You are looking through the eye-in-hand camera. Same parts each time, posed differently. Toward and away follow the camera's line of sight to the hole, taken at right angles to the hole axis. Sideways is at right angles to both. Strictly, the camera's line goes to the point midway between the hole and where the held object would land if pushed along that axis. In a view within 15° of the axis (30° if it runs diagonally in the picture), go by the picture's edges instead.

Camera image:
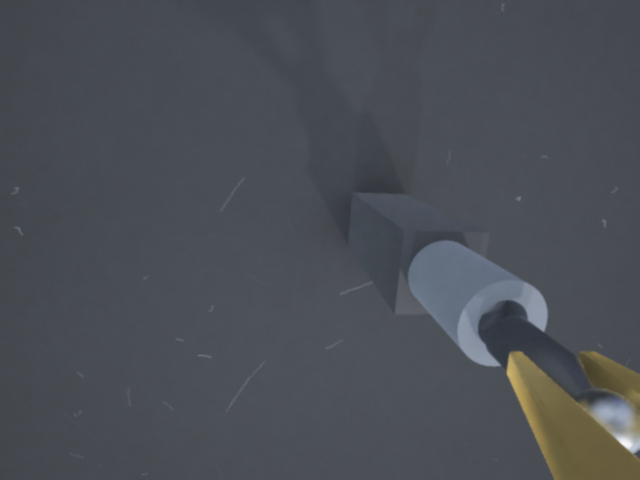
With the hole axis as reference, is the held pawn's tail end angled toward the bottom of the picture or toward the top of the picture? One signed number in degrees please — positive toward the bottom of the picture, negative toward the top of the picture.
0
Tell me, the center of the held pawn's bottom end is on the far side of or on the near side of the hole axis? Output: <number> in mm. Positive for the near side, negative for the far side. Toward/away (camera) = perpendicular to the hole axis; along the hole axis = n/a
0
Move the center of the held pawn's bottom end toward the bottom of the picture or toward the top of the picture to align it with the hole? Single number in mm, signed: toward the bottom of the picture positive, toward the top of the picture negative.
-2
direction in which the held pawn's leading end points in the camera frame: [-0.17, -0.31, 0.94]

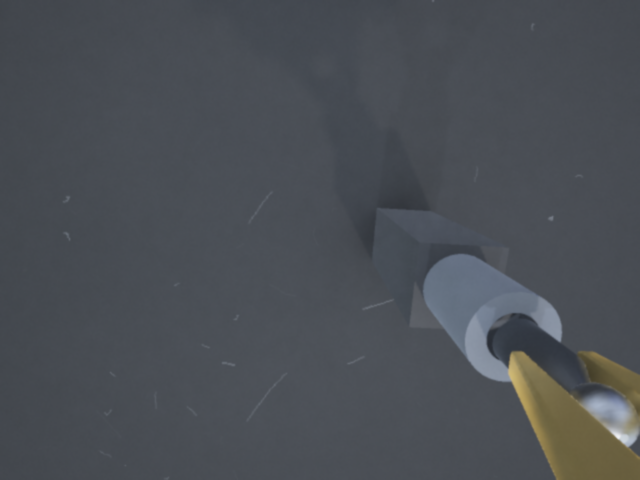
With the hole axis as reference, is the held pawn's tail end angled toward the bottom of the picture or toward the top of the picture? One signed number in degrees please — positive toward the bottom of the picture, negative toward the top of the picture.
0
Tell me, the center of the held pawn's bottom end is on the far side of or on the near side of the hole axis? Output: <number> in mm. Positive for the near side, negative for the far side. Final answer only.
0
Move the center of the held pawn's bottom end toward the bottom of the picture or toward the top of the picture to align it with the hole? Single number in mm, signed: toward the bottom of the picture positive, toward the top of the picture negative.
0
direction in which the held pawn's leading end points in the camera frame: [-0.02, -0.22, 0.98]

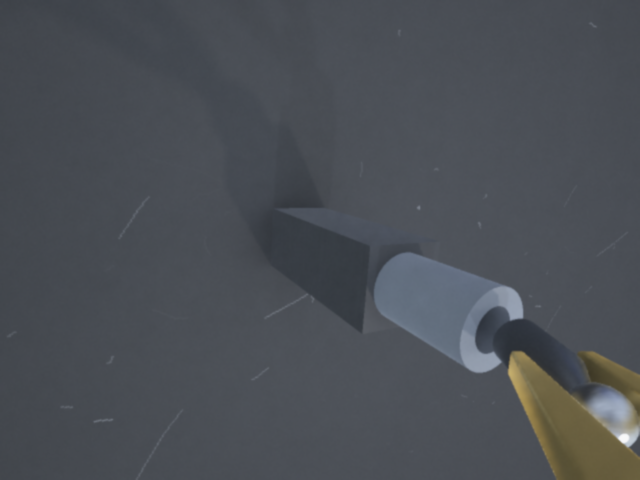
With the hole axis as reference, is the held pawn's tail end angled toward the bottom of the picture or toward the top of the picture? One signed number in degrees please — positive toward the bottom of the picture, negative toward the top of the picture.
12
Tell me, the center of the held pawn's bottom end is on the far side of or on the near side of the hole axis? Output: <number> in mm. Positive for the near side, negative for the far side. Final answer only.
2
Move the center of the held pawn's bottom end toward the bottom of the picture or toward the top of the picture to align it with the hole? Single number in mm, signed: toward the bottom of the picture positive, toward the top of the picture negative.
0
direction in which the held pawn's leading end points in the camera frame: [-0.02, -0.22, 0.98]

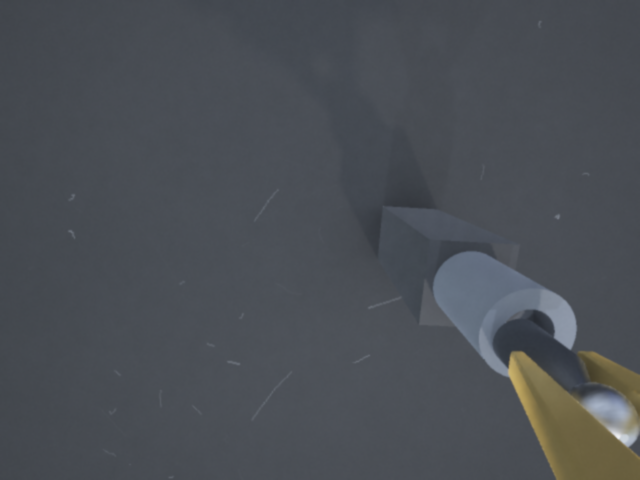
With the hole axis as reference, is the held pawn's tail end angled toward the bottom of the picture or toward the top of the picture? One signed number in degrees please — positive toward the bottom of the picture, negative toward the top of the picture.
0
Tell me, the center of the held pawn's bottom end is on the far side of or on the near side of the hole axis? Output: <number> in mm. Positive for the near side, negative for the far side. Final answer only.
2
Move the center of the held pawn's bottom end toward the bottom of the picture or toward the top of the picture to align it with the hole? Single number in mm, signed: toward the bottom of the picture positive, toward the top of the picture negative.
-3
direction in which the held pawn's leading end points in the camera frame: [-0.02, -0.22, 0.98]

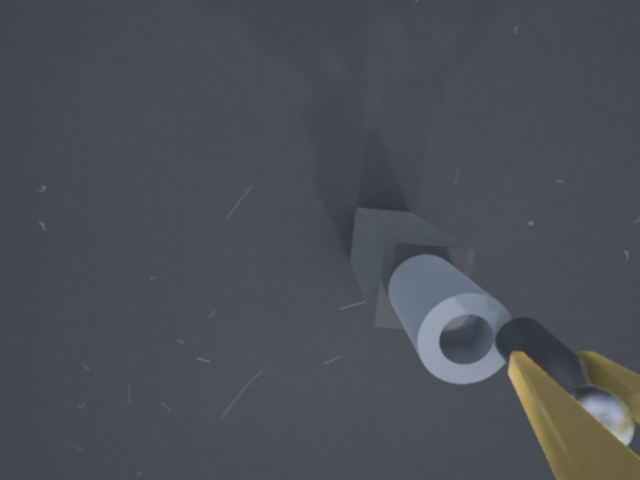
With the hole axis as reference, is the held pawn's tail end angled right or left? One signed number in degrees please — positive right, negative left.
-4
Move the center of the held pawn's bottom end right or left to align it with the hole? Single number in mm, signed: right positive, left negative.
-10
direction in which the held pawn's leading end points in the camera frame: [0.04, -0.25, 0.97]

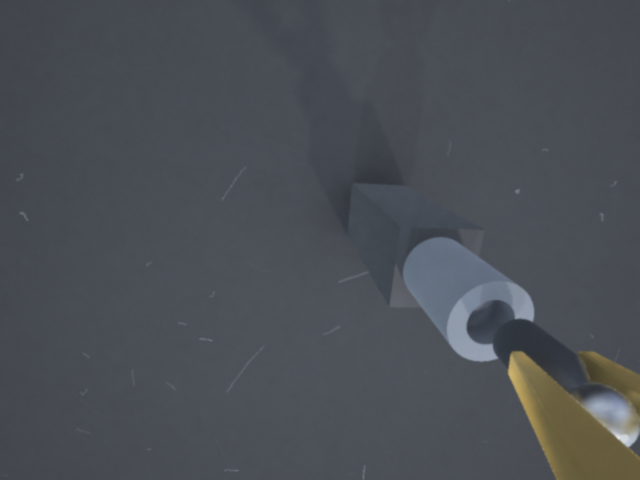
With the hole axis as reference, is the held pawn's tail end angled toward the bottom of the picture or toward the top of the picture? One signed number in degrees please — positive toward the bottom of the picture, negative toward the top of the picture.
-1
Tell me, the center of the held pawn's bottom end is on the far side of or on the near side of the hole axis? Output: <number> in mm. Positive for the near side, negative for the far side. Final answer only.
-1
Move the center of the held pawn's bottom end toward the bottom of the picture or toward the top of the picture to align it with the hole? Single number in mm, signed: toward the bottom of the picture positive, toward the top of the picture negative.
1
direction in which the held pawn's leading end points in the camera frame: [-0.02, -0.22, 0.98]
